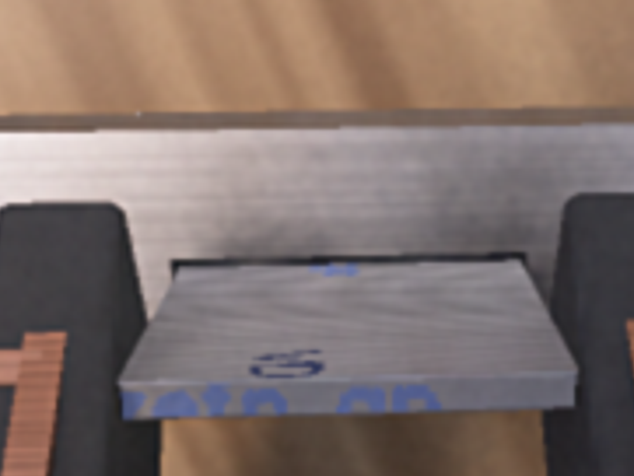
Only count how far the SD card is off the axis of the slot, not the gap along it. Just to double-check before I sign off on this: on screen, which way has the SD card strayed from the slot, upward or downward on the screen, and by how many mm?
Upward, 1 mm

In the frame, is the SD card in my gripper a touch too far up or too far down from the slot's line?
up

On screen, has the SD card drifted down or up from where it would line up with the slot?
Up
